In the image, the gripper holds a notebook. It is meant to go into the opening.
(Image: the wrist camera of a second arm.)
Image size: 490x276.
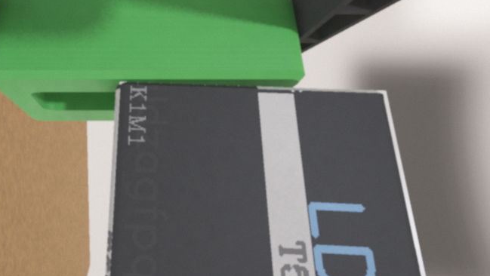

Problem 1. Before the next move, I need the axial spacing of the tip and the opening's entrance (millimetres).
1.6

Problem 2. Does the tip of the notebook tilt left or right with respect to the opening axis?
right

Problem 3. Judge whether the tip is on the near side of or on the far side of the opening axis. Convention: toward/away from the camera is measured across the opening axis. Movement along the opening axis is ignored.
near side

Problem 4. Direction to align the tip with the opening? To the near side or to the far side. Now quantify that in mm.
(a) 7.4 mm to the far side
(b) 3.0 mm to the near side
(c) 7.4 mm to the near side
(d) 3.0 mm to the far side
a

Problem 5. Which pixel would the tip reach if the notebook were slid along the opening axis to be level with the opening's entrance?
[238, 90]

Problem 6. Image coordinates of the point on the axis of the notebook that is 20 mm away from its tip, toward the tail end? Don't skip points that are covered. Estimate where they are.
[244, 171]

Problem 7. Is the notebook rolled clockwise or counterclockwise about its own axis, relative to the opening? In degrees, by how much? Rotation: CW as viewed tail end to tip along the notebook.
1.5 degrees counterclockwise

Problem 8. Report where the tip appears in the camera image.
[239, 95]

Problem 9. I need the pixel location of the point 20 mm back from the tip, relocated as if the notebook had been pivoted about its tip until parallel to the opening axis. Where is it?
[247, 172]

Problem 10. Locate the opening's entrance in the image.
[147, 102]

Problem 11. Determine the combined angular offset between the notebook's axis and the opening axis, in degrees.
2.5
